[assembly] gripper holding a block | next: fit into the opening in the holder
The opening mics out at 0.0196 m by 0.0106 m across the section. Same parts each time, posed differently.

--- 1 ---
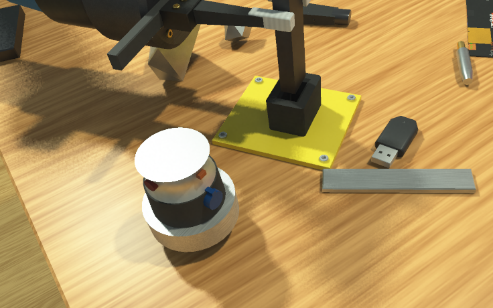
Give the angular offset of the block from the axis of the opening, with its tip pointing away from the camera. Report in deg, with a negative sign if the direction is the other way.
0
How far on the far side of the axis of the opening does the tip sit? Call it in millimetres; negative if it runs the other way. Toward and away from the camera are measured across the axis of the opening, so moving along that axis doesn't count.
0.0
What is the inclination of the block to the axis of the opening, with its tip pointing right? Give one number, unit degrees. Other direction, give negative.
0
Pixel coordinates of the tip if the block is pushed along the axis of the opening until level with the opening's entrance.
(293, 88)

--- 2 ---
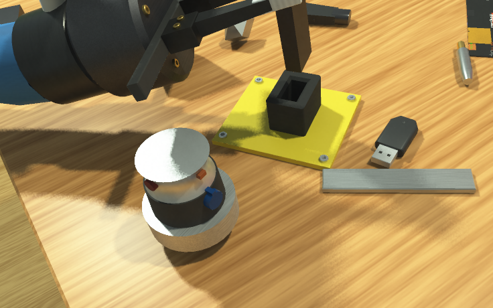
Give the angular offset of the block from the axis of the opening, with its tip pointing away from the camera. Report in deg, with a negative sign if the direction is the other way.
5
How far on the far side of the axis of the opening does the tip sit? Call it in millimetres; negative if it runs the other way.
-0.6
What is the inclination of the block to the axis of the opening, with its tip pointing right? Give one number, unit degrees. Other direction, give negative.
4
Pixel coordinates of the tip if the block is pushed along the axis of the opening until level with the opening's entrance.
(300, 88)

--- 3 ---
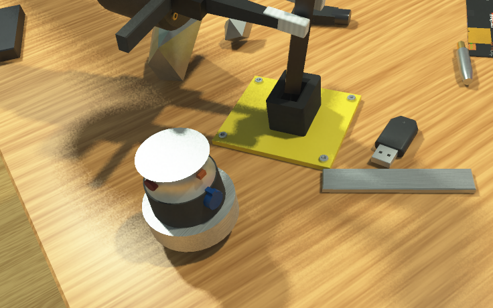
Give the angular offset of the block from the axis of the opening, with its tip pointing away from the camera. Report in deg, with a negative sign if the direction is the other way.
4
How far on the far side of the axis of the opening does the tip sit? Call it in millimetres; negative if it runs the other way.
-0.2
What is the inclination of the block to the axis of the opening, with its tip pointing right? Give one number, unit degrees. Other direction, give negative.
-10
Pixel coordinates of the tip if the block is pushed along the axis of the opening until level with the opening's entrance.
(292, 88)

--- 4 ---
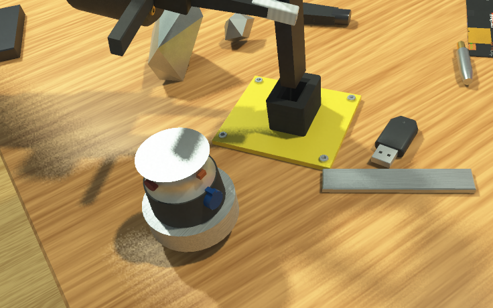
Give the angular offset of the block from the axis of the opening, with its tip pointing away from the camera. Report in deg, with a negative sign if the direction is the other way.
0
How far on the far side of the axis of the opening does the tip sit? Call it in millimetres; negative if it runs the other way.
0.3
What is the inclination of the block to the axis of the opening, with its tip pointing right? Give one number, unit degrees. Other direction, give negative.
0
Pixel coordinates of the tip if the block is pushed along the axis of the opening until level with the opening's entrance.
(294, 88)

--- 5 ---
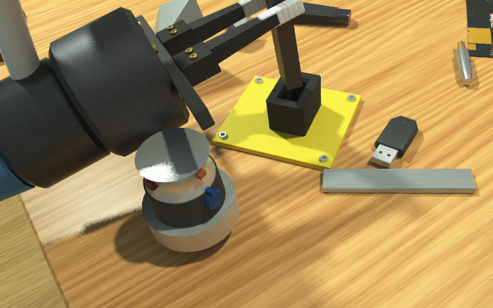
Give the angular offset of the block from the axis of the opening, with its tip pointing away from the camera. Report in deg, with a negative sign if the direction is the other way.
-2
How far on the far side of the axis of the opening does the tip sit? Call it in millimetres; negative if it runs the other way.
-2.7
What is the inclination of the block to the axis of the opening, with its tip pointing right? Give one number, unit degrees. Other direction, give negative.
5
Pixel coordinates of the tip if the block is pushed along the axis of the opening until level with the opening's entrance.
(292, 91)

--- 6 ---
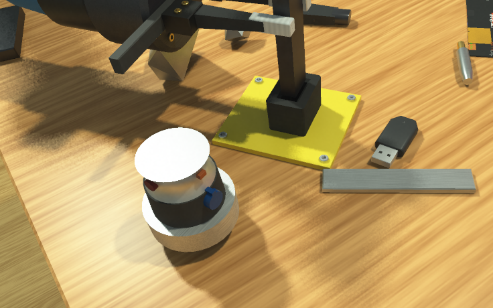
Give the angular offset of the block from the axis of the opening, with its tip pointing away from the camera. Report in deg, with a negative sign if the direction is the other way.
0
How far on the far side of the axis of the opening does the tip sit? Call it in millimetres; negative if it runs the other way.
0.0
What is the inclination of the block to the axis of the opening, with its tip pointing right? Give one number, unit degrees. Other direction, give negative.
0
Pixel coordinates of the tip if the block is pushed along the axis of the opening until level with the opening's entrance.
(293, 88)
